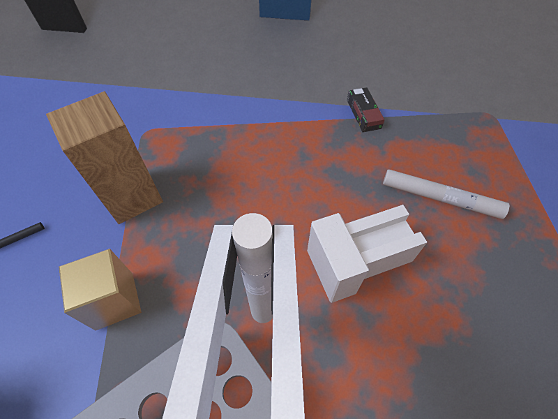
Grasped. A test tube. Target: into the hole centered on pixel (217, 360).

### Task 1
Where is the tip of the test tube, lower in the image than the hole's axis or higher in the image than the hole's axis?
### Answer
Higher
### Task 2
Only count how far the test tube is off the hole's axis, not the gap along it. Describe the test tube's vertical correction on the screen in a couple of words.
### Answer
Move it down
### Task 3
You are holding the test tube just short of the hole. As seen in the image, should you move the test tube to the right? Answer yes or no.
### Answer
No
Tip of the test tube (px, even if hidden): (263, 311)
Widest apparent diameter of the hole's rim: 31 px
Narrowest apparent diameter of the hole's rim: 28 px
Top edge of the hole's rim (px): (218, 345)
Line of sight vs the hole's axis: 13 degrees
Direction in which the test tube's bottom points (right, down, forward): [0.00, 0.52, 0.85]
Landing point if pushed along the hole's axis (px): (263, 314)
